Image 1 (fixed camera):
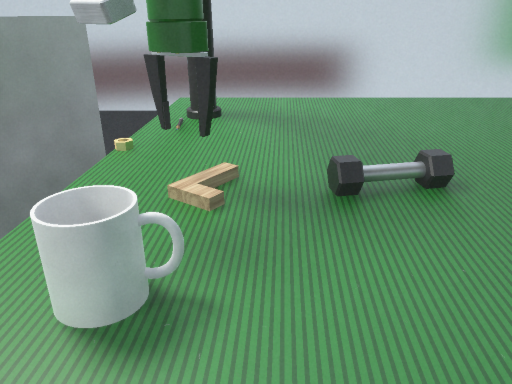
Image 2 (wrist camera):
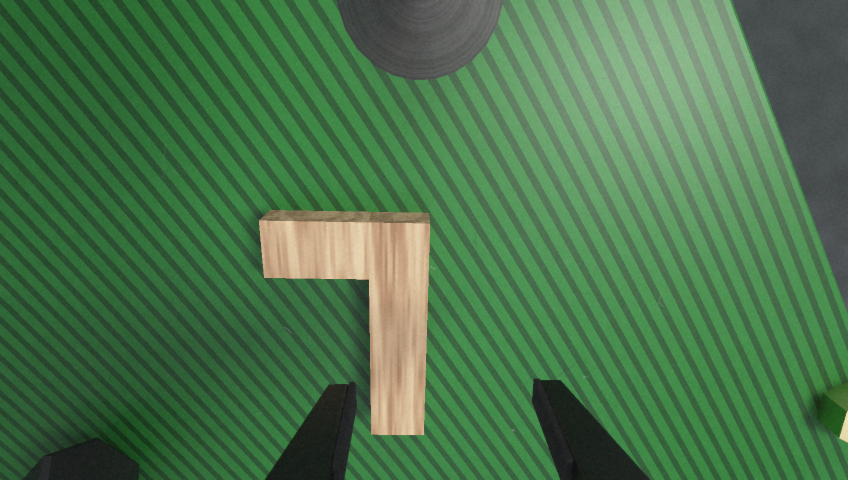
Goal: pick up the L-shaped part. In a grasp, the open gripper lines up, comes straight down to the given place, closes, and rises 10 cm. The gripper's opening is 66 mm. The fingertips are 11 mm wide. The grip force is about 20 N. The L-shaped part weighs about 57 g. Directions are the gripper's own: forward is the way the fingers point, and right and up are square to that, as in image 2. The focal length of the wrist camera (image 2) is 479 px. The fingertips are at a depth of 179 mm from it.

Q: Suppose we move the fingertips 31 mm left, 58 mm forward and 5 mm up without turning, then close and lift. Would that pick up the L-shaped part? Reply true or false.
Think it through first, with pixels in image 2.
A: Open fingertips: [304, 310] and [440, 308]
Their height above the table: 26 mm
Way in: clear.
Between the pads: nothing. They close 8 mm short of it.
Answer: false

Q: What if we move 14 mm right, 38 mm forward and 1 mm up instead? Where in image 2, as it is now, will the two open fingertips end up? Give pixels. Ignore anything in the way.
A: [396, 338] and [542, 335]

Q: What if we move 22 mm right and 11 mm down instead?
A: [415, 416] and [587, 413]
